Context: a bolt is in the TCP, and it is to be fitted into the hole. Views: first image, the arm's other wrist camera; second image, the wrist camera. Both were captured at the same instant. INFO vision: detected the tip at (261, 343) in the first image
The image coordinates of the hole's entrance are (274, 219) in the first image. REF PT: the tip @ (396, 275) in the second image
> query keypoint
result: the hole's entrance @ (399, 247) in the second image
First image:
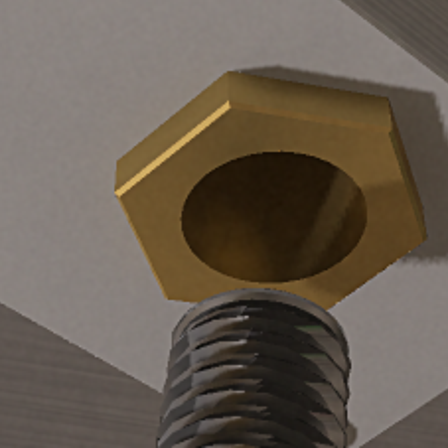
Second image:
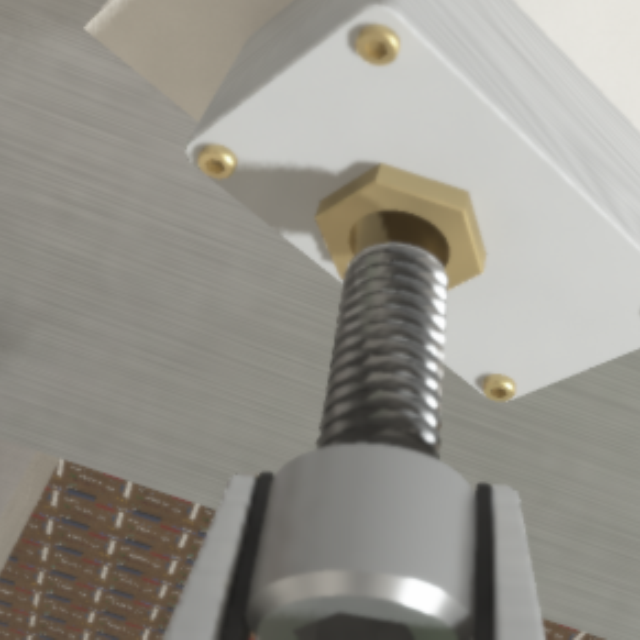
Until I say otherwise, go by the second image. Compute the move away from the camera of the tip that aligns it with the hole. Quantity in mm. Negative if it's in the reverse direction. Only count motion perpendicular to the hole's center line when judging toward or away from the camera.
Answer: 5.1
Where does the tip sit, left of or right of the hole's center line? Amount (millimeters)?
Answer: 0.7 mm right
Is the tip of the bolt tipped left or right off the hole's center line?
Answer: Left
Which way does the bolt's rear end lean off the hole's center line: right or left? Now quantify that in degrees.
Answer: 6 degrees right
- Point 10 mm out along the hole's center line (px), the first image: (278, 305)
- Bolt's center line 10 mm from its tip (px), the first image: (251, 441)
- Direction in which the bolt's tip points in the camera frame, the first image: [0.04, -0.57, 0.82]
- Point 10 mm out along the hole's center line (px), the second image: (387, 295)
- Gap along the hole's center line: 10.0 mm
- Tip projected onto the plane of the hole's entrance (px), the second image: (408, 227)
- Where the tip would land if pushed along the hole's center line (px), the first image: (258, 257)
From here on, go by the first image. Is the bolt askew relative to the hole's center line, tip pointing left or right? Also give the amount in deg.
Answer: 6 degrees right
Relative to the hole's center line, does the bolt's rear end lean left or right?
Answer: Left
